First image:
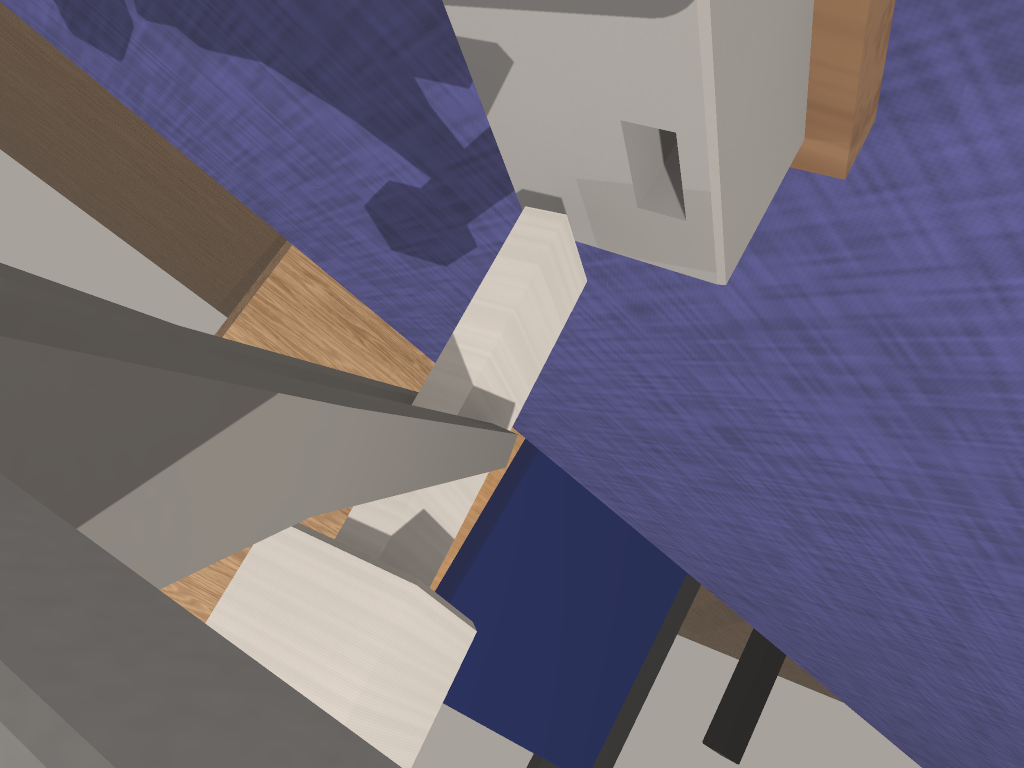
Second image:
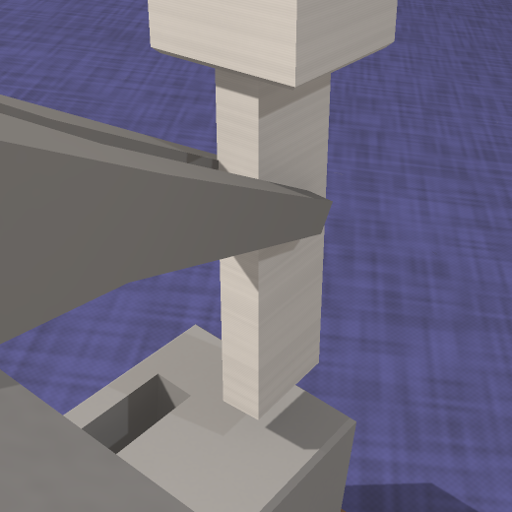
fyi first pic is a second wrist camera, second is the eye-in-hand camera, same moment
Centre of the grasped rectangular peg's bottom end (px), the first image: [557, 245]
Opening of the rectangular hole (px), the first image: [655, 173]
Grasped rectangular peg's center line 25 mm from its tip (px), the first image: [497, 356]
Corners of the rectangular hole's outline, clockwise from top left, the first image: [620, 120], [676, 132], [686, 221], [637, 207]
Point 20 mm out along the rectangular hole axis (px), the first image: [595, 271]
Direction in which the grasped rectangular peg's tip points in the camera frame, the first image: [0.44, -0.83, 0.35]
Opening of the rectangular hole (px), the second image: [136, 413]
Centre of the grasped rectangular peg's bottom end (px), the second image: [272, 380]
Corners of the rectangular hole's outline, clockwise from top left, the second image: [77, 431], [158, 373], [191, 395], [111, 457]
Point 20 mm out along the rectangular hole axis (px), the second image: [136, 329]
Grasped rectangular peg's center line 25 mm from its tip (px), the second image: [273, 270]
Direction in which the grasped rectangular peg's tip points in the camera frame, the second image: [-0.04, 0.90, 0.42]
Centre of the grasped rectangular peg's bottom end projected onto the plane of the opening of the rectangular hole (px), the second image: [269, 409]
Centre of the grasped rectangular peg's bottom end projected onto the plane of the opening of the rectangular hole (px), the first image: [576, 215]
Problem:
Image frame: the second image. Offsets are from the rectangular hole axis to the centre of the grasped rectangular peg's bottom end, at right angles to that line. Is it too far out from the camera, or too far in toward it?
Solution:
Too far out from the camera, 1.4 mm.
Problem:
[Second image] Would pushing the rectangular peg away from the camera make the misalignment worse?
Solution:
Yes
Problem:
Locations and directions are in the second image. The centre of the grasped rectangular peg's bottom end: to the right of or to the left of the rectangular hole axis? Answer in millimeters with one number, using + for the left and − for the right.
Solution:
-25.2
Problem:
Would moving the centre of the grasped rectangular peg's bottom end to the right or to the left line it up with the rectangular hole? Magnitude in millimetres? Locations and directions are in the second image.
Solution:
25.2 mm left
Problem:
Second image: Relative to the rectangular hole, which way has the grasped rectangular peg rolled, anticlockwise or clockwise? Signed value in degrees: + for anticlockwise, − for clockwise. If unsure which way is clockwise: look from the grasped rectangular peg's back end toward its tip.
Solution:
+0.9
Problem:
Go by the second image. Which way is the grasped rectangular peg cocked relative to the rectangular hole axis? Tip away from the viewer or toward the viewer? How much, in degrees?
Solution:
2.1 degrees toward
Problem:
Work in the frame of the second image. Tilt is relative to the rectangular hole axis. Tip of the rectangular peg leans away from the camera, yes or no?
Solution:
No
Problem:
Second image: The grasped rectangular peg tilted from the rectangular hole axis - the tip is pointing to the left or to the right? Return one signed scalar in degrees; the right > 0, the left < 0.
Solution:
+4.2
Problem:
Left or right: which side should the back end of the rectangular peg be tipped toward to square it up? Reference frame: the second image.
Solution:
Right
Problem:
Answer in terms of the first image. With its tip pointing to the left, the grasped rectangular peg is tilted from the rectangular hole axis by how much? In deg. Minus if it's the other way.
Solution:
+3.4
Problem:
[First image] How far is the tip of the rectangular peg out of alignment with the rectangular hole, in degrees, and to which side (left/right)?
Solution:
3.4 degrees, left
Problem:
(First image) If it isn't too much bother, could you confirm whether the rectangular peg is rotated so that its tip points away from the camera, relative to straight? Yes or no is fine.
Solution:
Yes
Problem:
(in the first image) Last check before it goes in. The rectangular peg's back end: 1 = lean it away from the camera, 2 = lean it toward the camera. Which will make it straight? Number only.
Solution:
1
